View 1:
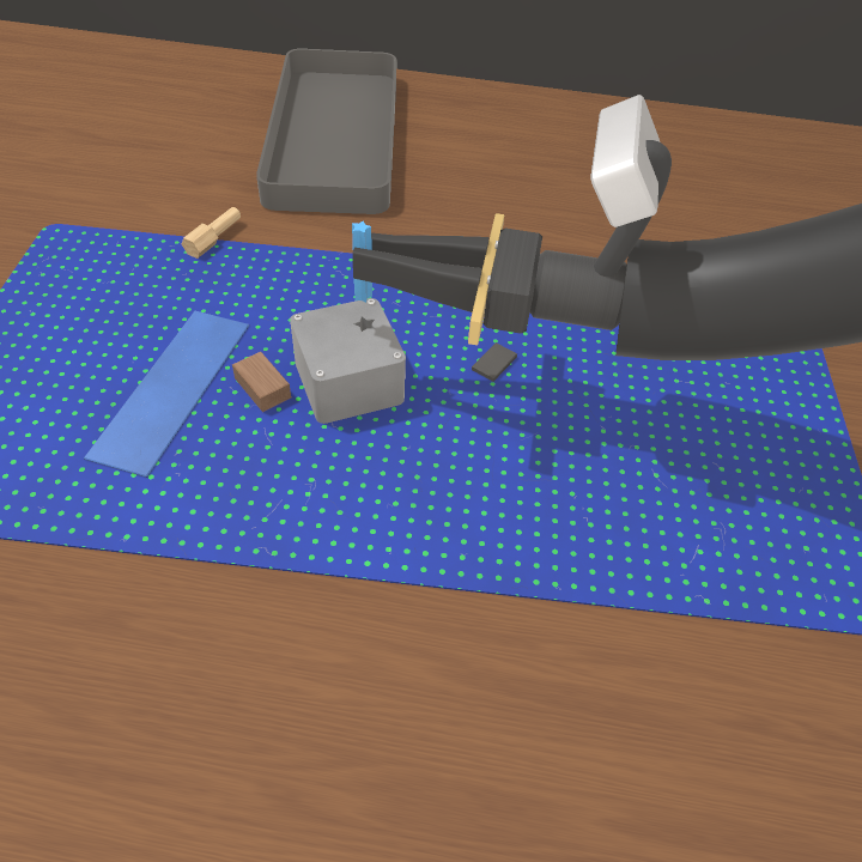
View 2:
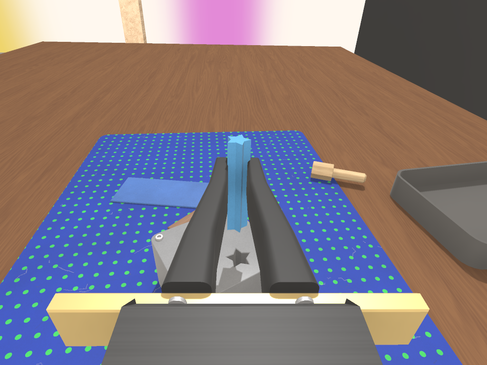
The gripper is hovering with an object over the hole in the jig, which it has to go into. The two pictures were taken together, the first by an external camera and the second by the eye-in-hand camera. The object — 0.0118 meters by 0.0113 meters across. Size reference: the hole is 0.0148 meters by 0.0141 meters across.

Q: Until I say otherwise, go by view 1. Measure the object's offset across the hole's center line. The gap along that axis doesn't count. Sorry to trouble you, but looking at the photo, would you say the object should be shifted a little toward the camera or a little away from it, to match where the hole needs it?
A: away
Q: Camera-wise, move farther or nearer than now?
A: Farther
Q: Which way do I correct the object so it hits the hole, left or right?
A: right
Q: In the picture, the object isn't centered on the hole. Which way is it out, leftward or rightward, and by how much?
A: Leftward, 1.3 mm
